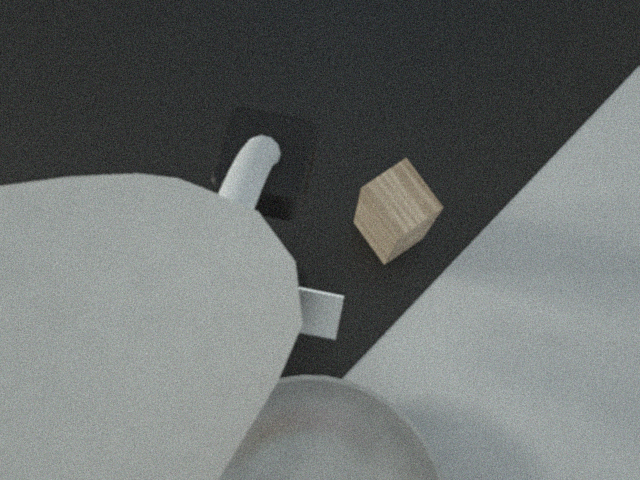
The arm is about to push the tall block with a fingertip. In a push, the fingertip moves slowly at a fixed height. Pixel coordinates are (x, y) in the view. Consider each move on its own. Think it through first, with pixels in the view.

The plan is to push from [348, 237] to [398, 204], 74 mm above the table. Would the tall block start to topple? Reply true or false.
Center of mass: [394, 215]
The push is 74 mm up, and the edge of the base is 16 mm past the center of mass.
Tipping takes table friction over about 0.2, and most tables have more.
Answer: true

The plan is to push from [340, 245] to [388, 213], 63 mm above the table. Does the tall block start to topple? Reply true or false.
Center of mass: [394, 215]
The push is 63 mm up, and the edge of the base is 16 mm past the center of mass.
Tipping takes table friction over about 0.3, and most tables have more.
Answer: true
